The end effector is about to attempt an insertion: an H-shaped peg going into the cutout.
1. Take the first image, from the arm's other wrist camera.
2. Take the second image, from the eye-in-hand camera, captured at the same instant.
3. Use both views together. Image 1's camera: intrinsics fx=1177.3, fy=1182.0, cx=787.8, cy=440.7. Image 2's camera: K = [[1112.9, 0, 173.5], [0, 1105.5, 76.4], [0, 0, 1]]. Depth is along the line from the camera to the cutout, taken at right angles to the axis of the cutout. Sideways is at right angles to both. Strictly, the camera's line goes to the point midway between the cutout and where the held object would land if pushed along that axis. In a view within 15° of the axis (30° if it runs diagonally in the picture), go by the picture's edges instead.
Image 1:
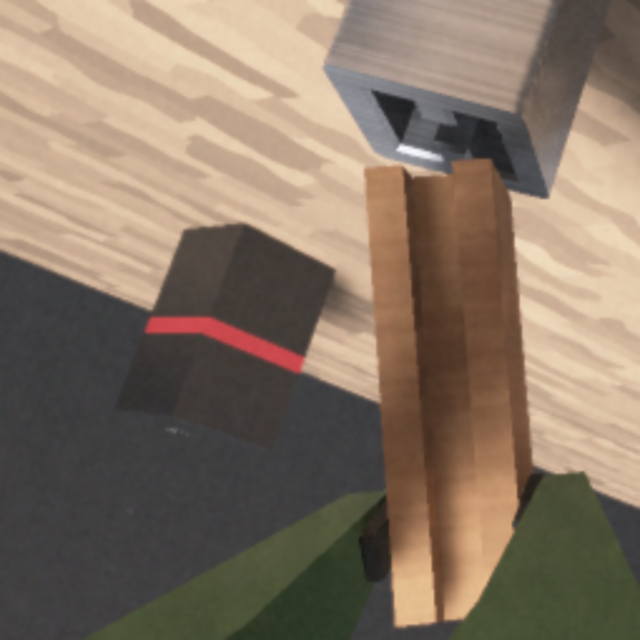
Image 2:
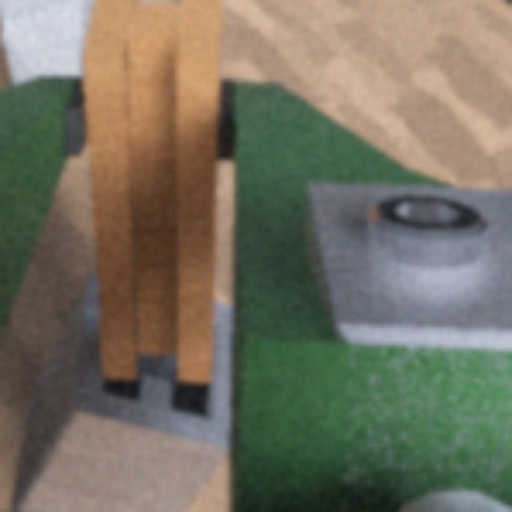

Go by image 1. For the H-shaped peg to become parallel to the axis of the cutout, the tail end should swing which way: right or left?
left

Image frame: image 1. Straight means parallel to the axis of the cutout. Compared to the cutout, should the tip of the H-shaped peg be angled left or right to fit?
Right.

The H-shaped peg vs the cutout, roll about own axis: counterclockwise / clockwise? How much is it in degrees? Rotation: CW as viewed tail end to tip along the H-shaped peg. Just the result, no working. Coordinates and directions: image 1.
clockwise, 1°

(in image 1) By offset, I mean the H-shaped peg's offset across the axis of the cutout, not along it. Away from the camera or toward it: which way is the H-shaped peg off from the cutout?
toward

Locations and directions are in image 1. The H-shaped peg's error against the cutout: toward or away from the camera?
Toward

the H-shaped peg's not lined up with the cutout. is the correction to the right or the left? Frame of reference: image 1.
to the left

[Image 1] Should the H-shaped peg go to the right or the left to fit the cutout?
It should go to the left.
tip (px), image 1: [441, 182]
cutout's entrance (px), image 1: [443, 137]
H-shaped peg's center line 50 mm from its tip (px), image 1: [469, 556]
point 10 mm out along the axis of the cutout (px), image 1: [421, 202]
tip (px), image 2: [161, 338]
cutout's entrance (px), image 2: [161, 355]
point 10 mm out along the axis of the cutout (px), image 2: [183, 320]
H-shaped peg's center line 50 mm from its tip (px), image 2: [156, 70]
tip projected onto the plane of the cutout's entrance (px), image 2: [145, 363]
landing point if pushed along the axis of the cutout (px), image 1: [457, 134]
